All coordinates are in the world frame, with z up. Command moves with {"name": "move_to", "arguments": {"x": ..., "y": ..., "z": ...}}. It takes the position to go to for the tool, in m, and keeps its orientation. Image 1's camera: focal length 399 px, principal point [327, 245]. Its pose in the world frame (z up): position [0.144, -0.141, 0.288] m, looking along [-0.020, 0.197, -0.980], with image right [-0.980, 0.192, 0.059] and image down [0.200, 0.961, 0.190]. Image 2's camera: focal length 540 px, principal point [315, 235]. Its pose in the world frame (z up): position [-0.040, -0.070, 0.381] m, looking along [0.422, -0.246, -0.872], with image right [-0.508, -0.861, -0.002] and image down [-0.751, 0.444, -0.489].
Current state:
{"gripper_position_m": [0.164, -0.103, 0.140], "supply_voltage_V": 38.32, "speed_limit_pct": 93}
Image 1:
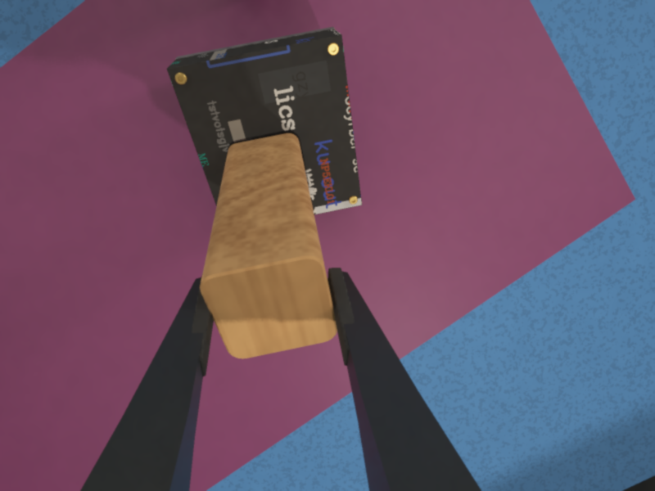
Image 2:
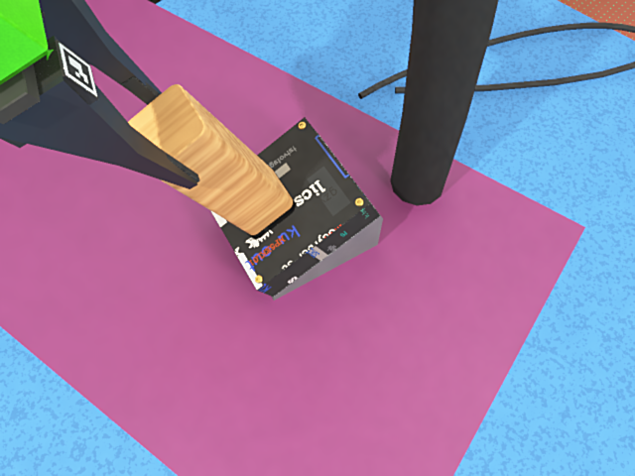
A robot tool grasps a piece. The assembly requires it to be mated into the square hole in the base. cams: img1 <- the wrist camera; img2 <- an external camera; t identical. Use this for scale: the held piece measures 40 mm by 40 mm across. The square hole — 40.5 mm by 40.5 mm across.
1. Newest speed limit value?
93%

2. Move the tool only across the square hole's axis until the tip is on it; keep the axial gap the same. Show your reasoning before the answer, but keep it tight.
Now at [0.164, -0.103, 0.140]
Move by [0.000, 0.001, -0.001]
x: 0.164 + 0.000 = 0.164
y: -0.103 + 0.001 = -0.102
z: 0.140 - 0.001 = 0.139
So: {"name": "move_to", "arguments": {"x": 0.164, "y": -0.102, "z": 0.139}}

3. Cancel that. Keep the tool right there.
{"name": "move_to", "arguments": {"x": 0.164, "y": -0.103, "z": 0.140}}
